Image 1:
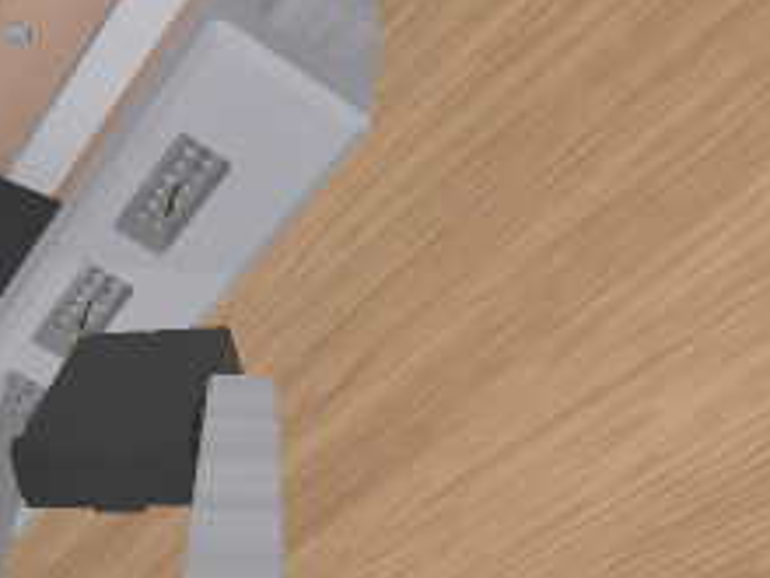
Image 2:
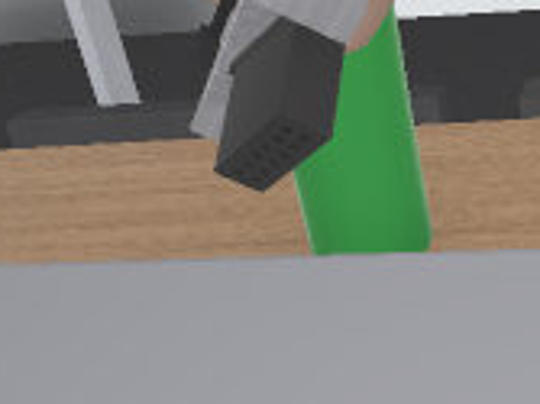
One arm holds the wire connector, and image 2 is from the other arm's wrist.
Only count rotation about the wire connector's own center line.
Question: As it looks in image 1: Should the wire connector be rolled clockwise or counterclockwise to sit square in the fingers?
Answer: clockwise

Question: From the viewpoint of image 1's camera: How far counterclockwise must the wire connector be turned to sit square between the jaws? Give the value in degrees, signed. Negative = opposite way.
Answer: -11.0

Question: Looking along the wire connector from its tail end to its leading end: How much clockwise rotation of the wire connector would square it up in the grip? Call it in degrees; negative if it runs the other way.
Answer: +11.0

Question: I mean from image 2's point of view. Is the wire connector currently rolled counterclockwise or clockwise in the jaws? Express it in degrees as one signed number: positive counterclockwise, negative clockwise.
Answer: -11.0
